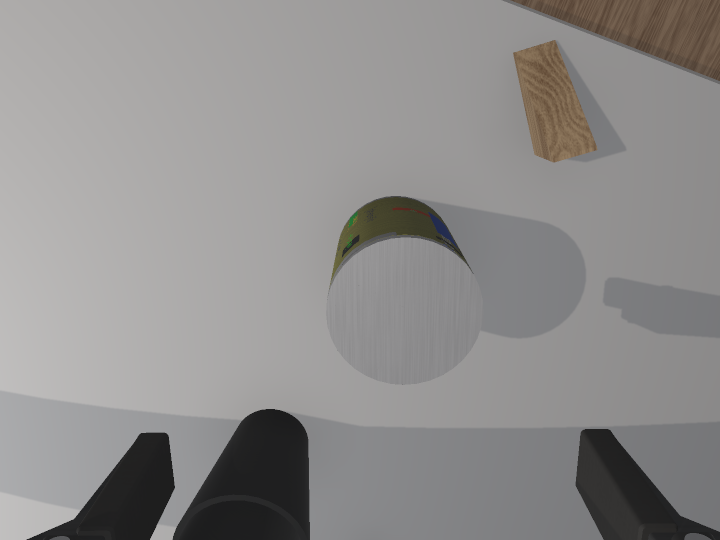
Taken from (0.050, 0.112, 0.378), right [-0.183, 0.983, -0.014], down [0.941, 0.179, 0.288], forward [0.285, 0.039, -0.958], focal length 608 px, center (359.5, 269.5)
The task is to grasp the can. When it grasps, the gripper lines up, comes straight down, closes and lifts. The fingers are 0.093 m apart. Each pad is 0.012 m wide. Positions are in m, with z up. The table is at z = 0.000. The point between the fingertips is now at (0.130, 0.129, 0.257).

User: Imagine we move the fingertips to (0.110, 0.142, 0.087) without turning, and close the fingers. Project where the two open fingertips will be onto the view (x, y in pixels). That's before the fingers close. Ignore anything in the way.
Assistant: (311, 226) and (501, 223)

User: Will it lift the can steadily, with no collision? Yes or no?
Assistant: No

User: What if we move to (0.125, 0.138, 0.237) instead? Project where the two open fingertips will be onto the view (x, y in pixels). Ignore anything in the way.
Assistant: (231, 405) and (590, 402)

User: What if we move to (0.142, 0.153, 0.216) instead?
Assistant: (289, 427) and (597, 424)

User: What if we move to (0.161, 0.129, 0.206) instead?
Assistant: (211, 450) and (498, 447)

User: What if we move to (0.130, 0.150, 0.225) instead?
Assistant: (283, 407) and (614, 404)
